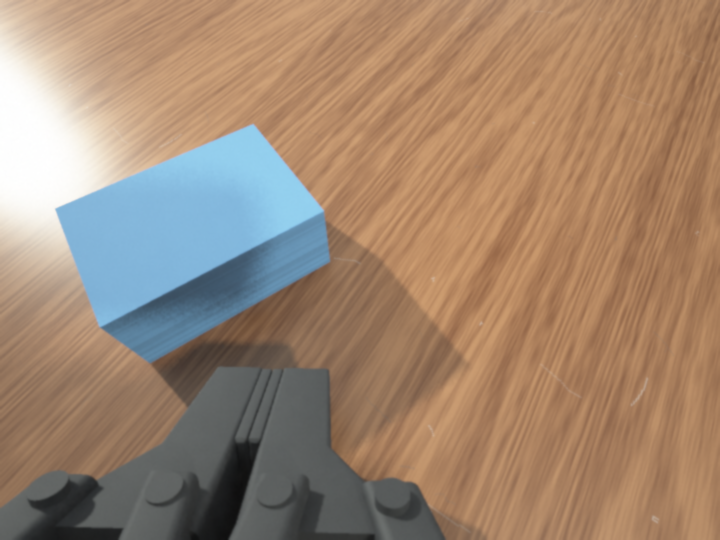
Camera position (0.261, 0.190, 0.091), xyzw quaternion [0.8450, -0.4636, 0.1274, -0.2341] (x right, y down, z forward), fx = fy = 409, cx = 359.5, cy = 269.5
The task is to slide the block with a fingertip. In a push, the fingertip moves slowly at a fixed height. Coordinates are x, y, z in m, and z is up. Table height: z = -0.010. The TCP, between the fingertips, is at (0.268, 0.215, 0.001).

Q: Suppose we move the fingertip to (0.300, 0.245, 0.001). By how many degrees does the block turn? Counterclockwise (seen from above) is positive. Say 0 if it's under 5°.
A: 24
